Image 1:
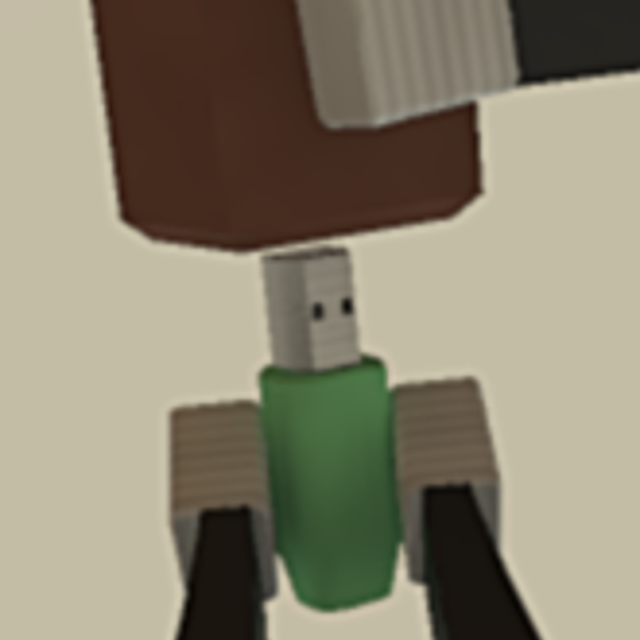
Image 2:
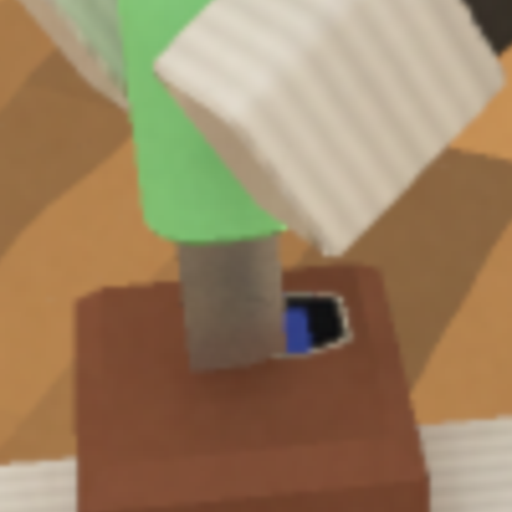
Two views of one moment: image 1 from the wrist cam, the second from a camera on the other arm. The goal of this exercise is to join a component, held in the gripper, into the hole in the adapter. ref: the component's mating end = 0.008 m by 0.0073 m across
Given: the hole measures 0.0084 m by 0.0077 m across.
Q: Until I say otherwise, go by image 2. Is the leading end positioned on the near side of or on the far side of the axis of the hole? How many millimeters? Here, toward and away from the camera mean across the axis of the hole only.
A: near side, 5.1 mm
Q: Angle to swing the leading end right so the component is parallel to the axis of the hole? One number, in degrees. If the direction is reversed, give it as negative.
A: 0
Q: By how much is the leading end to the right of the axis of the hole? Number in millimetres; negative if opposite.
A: -4.6
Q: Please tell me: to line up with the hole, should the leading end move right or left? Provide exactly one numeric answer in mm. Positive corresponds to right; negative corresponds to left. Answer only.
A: 4.6
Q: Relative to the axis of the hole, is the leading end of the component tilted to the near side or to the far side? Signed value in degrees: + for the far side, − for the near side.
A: 0
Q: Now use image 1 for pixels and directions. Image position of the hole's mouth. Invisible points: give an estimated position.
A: x=288, y=238
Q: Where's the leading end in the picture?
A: x=309, y=251
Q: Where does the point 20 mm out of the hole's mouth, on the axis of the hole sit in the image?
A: x=309, y=432
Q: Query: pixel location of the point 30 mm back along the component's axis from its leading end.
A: x=337, y=524
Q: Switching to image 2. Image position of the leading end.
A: x=235, y=339
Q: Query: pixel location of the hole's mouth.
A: x=293, y=323
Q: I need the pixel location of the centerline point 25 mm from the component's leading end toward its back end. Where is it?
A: x=207, y=30
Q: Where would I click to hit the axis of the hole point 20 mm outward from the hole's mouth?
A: x=277, y=90
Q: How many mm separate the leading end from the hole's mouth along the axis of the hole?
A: 2.3 mm
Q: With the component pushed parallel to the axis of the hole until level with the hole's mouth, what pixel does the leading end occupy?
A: x=237, y=364
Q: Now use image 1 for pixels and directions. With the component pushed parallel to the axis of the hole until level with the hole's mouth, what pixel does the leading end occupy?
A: x=307, y=229
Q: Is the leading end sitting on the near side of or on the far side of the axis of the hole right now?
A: far side
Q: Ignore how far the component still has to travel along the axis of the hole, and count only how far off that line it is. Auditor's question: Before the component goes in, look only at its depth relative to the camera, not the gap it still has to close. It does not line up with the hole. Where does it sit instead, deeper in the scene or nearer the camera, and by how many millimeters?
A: Deeper in the scene, 6.5 mm
